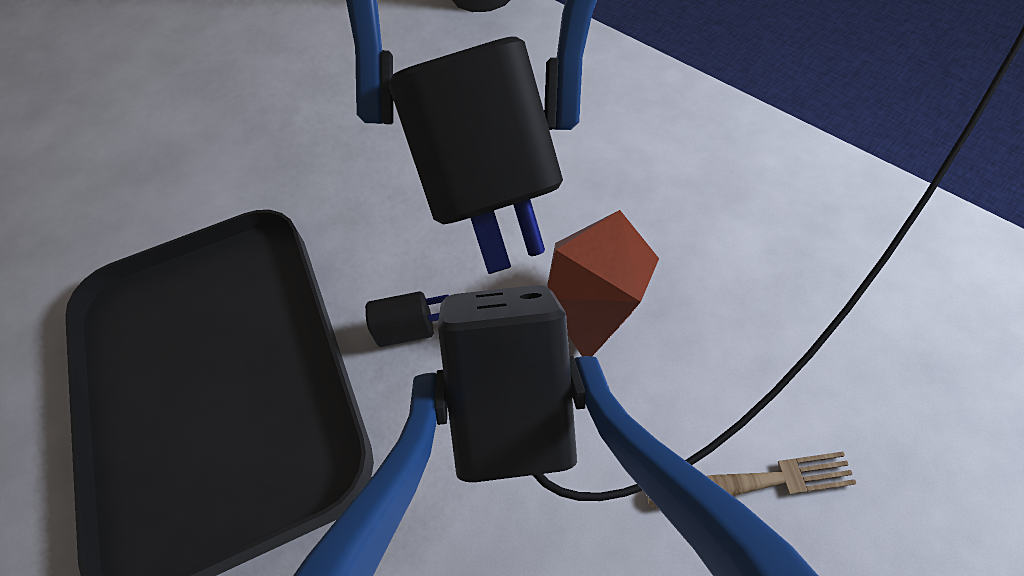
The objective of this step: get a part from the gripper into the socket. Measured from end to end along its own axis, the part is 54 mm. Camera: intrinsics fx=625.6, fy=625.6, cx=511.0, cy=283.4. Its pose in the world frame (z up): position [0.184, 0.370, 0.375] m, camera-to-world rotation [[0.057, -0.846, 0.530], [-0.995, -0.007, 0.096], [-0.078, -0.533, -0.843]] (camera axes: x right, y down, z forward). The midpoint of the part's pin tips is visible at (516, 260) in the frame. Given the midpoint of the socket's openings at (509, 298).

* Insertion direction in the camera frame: [0.09, 0.97, 0.22]
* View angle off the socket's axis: 76 deg
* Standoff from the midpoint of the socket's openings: 10 mm
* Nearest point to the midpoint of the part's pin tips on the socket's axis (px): (505, 262)
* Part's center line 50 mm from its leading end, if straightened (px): (498, 66)
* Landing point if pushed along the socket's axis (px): (519, 295)
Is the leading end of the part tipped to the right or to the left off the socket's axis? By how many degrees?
Right, 11 deg
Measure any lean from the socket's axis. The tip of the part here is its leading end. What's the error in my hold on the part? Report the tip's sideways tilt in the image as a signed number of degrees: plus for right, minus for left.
11°
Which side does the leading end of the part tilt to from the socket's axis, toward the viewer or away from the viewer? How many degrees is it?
Away, 1 deg
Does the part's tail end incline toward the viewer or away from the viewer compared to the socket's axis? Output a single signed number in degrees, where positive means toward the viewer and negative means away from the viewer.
+1
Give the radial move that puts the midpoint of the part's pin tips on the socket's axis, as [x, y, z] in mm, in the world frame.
[-1.5, 2.7, 1.2]
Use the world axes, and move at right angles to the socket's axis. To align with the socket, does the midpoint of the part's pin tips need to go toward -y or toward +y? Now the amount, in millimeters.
+y, 3 mm
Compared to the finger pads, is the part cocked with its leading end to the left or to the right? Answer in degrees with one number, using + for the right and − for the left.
+19
